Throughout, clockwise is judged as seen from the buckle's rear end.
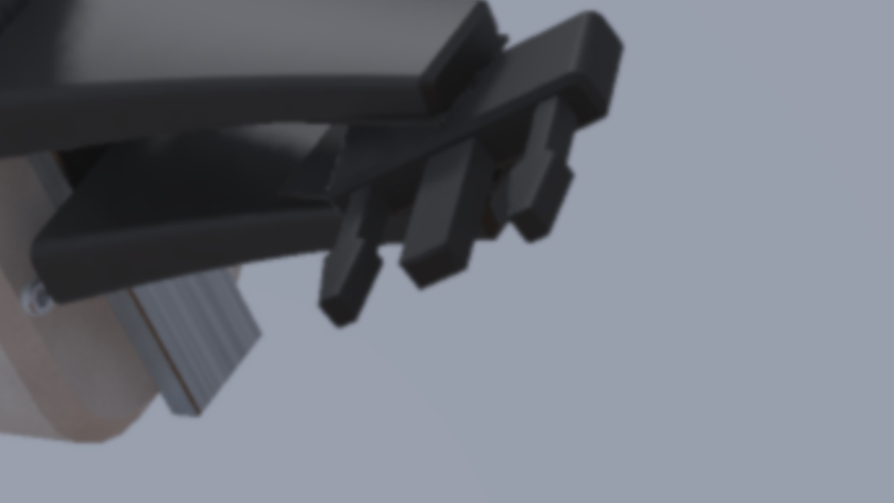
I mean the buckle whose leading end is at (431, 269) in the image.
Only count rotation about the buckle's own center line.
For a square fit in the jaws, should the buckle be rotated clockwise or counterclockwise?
Counterclockwise
